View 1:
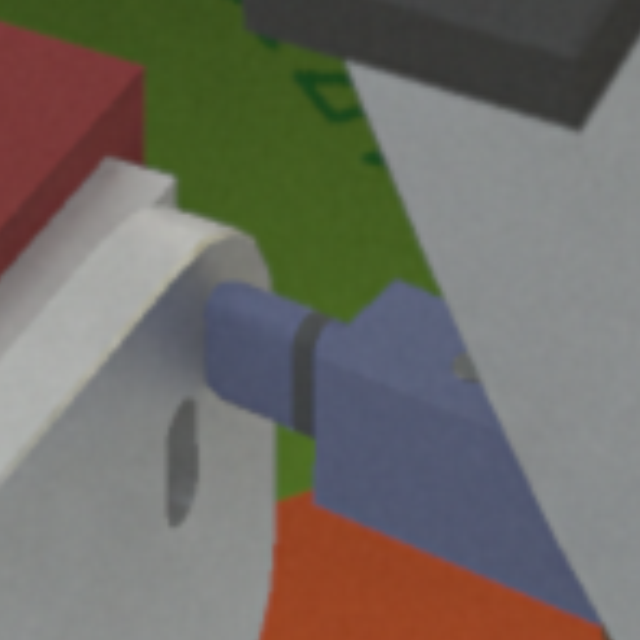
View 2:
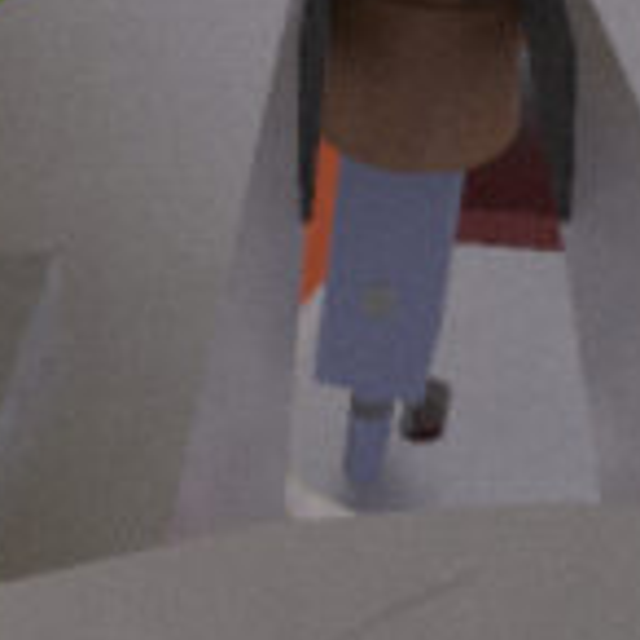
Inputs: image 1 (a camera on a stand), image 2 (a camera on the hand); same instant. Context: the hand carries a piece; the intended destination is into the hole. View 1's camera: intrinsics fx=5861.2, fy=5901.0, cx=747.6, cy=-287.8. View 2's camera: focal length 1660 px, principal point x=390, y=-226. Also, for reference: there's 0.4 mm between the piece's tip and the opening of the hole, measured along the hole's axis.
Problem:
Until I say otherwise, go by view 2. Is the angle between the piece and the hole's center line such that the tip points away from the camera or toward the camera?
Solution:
Away
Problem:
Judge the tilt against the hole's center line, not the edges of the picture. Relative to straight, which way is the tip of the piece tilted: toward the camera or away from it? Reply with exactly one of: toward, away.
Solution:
away
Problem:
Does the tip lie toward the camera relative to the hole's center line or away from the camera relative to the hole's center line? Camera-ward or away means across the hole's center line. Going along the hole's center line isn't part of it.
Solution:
Toward
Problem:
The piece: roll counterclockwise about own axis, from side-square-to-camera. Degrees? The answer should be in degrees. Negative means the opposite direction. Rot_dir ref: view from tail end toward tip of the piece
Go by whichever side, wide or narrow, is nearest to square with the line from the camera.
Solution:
-6
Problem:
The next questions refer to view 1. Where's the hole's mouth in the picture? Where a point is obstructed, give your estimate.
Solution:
x=182, y=462
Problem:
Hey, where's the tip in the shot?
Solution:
x=217, y=334
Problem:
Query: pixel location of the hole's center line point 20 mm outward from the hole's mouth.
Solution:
x=435, y=546
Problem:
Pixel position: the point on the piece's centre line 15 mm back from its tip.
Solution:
x=394, y=408
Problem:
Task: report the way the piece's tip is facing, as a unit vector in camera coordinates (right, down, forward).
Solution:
[-0.86, -0.30, 0.41]
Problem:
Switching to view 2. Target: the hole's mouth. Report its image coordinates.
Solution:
x=425, y=409
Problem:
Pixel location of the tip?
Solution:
x=366, y=453
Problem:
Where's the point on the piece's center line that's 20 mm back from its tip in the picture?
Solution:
x=389, y=276
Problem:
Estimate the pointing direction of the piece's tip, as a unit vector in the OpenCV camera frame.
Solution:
[-0.12, 0.95, 0.29]
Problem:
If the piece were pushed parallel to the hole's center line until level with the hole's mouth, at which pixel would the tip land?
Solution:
x=366, y=457
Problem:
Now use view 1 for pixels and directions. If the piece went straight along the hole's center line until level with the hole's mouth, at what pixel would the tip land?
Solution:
x=212, y=333
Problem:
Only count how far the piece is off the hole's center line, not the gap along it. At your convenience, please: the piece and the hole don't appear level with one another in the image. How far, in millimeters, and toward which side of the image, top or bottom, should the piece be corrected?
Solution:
Toward the bottom, 9 mm
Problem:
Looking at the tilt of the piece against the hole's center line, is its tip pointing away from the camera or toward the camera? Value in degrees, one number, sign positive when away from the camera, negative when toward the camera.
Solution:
6
